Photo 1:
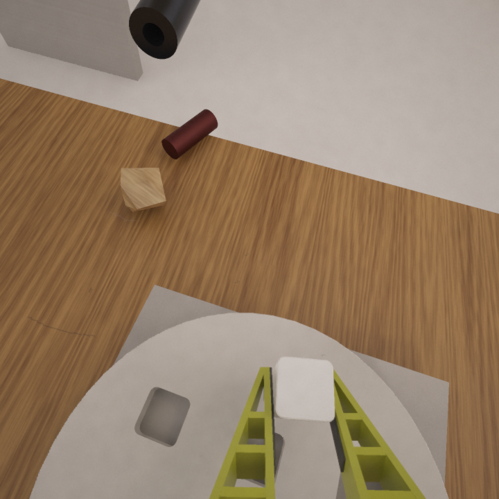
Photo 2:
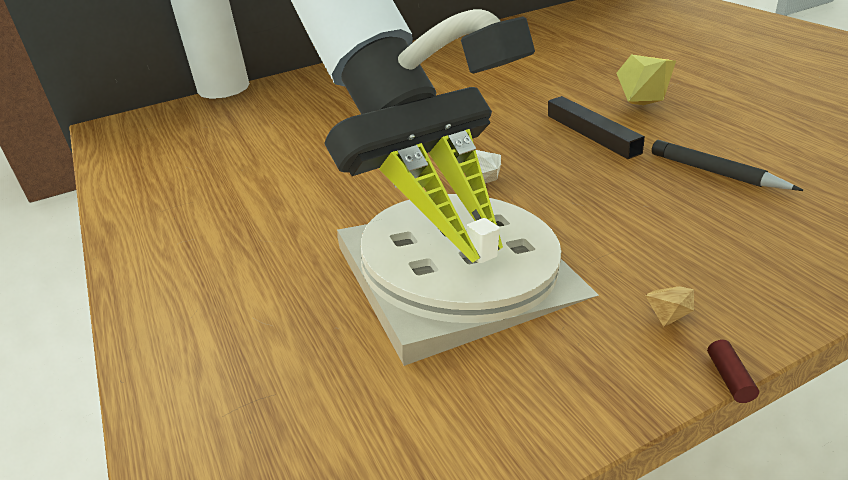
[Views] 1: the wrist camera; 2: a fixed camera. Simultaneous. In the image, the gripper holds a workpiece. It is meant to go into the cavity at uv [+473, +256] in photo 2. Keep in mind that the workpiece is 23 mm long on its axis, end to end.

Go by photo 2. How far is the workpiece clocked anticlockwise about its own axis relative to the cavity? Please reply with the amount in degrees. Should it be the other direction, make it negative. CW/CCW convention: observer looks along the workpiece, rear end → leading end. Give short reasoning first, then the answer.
Across its leading end, its midline runs from (471, 258) to (490, 250)
Matched to the cavity, that would run from (470, 257) to (492, 252)
So it's rolled about 14° anticlockwise
Answer: +14
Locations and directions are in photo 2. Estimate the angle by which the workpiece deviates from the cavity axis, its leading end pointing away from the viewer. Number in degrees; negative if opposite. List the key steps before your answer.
Leading end at (481, 254)
20 mm back along its center line: (483, 230)
If it were straight, that would be at (483, 230)
The difference has a component of 0.1 px toward the viewer
At about 0.75 px/mm, that's 0.1 / 0.75 = 0.1 mm
Its rear end leans asin(0.1 / 20) = 0° that way
Answer: 0
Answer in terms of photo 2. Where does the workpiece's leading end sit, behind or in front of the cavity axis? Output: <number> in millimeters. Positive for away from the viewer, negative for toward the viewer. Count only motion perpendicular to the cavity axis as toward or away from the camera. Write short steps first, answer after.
Leading end at (481, 254), cavity at (473, 256)
Gap along the axis ≈ 17.7 mm
Pushed straight in, it lands at (479, 275)
Its miss has a component of 18.4 px toward the viewer
Scale that way ≈ 0.77 px/mm
Offset = 18.4 / 0.77 = 23.9 mm
Answer: -23.9
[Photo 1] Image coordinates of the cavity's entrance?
(257, 454)
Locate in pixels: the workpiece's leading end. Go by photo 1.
(295, 393)
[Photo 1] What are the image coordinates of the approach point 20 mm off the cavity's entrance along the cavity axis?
(258, 460)
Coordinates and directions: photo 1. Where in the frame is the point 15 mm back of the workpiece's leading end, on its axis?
(301, 390)
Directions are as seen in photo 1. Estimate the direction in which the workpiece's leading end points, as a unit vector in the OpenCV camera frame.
[0.00, 0.47, 0.88]
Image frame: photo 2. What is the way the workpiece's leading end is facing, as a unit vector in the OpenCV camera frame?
[-0.02, 0.84, 0.54]
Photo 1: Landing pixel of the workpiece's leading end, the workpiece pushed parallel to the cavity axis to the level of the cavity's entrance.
(290, 396)
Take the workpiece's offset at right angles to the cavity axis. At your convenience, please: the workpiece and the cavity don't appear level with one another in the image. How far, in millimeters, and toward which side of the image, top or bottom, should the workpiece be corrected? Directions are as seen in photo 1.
Toward the bottom, 20.3 mm
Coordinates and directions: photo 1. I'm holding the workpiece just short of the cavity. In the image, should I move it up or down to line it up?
down
